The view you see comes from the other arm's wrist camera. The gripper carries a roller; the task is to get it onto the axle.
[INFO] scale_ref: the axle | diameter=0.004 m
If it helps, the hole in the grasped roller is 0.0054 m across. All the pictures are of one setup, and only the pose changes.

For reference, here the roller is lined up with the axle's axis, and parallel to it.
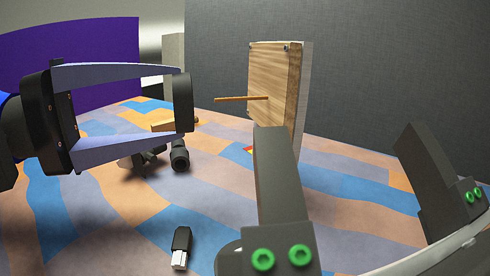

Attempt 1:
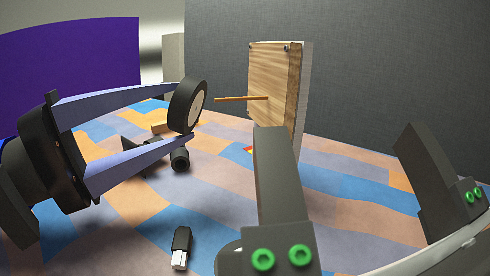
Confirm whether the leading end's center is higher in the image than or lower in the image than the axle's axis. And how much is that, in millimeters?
6.1 mm lower
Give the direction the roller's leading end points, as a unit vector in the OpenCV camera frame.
[0.94, 0.35, 0.04]
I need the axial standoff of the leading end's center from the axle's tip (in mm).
17.4

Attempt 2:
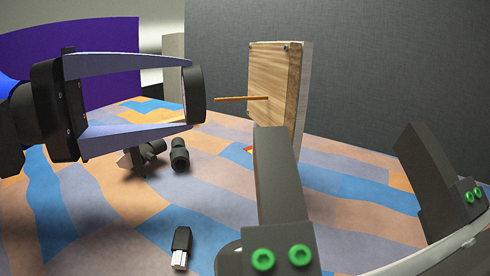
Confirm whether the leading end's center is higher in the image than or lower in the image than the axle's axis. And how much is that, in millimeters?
6.9 mm higher
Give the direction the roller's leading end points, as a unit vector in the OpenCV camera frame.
[0.93, -0.14, 0.34]
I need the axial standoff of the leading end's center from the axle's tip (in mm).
12.1

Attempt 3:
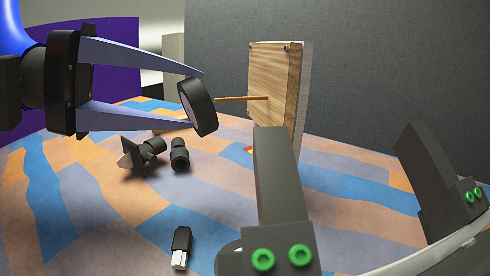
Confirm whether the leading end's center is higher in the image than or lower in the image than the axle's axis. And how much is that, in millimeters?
1.9 mm lower
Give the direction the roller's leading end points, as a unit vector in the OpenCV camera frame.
[0.83, -0.44, 0.34]
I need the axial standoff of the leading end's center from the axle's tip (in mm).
9.5

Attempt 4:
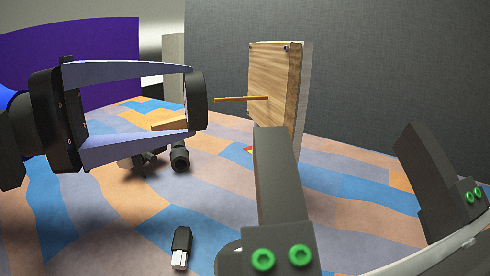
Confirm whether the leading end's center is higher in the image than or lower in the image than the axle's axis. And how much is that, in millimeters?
0.6 mm higher
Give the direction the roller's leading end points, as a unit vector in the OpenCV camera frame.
[0.93, -0.12, 0.33]
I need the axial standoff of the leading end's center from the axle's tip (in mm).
10.9

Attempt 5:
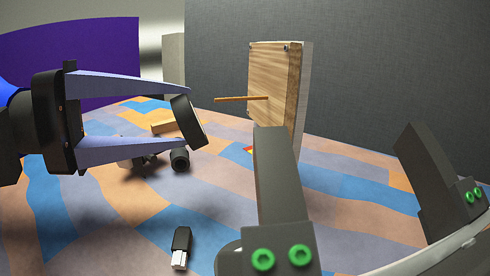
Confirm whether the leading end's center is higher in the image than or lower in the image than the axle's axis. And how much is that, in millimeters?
15.3 mm lower
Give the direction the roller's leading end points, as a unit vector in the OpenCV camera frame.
[0.90, -0.42, 0.14]
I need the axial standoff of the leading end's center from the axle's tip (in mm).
16.5

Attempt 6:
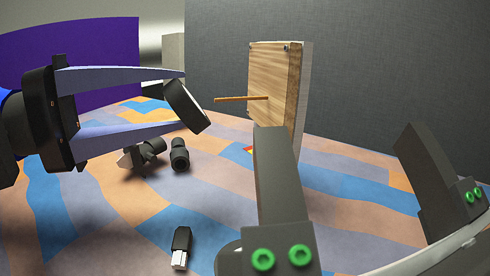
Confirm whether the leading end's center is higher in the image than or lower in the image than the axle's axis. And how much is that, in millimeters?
1.6 mm higher
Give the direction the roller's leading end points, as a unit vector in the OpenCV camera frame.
[0.80, -0.60, 0.04]
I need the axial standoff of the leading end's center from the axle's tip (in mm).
19.4
